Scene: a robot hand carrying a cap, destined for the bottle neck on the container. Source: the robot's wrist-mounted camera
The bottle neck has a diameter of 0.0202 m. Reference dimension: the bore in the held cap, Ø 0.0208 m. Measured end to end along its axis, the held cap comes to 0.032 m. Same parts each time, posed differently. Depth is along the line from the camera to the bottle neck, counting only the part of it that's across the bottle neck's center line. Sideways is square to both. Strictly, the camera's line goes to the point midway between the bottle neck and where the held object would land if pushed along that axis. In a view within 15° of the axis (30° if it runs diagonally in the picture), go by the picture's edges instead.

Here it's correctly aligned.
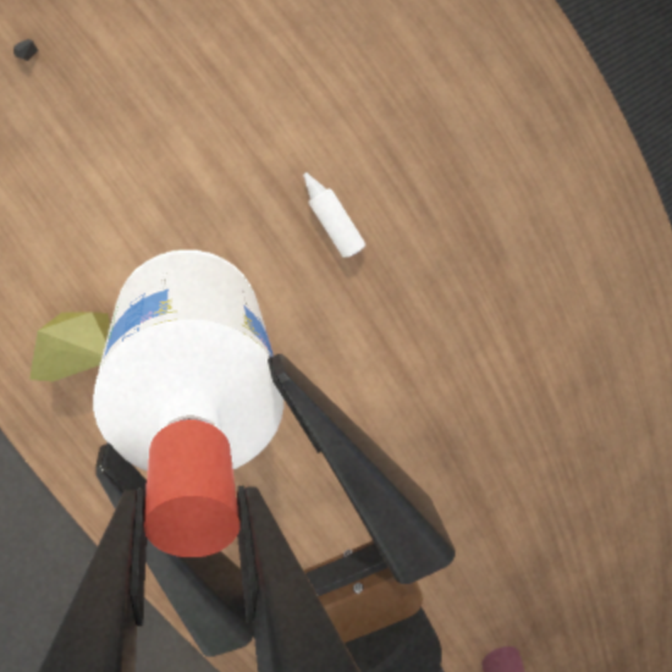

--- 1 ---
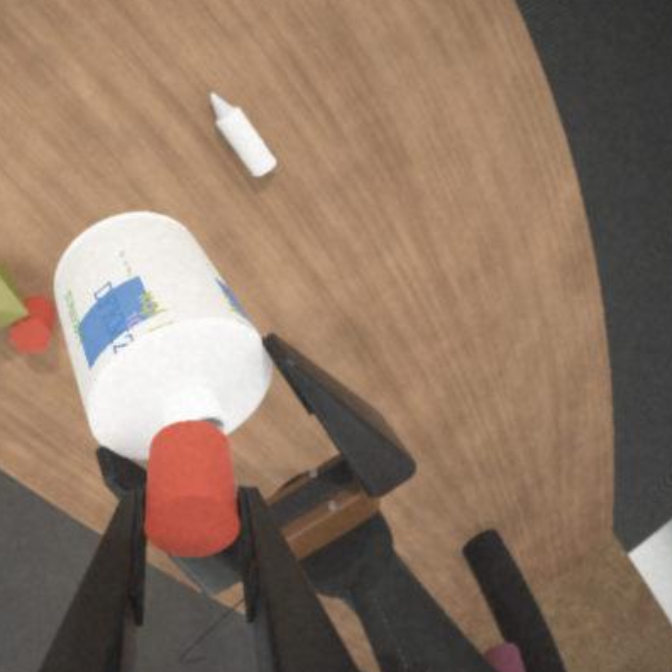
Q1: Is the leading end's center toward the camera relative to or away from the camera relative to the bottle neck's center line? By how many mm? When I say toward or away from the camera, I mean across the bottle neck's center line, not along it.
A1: toward, 2.7 mm
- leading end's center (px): (189, 451)

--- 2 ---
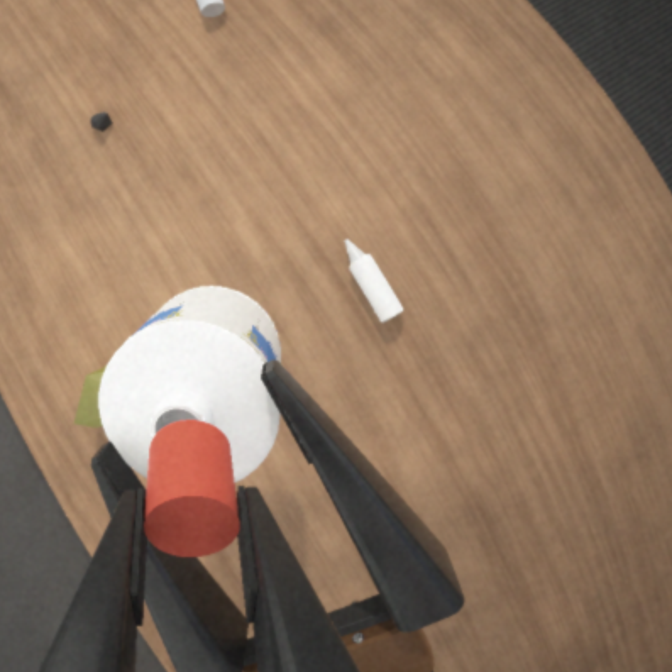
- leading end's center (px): (189, 451)
